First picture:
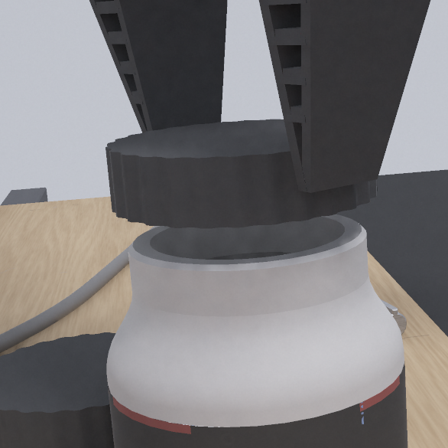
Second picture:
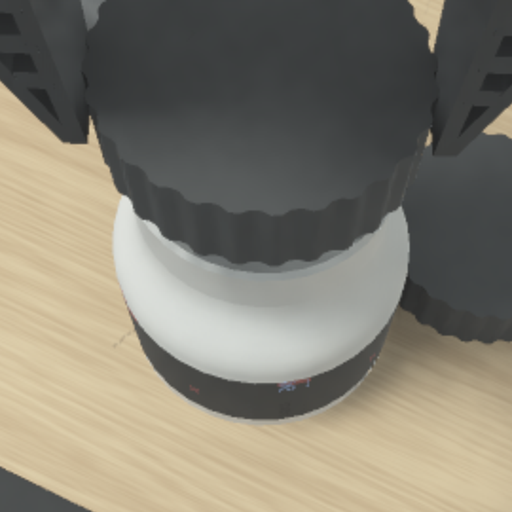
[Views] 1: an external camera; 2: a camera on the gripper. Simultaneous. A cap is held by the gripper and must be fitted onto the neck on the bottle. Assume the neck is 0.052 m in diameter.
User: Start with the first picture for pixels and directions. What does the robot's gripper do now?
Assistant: It's lined up and straight, so guide it straight on.
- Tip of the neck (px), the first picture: (248, 234)
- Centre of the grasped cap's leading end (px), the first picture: (246, 197)
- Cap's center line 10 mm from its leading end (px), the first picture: (242, 152)
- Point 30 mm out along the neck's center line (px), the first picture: (238, 96)
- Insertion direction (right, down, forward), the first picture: [0.05, 0.97, 0.23]
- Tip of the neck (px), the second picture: (263, 157)
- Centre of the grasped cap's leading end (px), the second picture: (263, 126)
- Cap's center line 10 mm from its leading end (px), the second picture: (263, 81)
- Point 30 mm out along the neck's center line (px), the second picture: (264, 16)
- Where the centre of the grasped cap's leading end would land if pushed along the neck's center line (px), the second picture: (263, 158)
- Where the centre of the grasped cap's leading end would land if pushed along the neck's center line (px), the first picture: (248, 234)
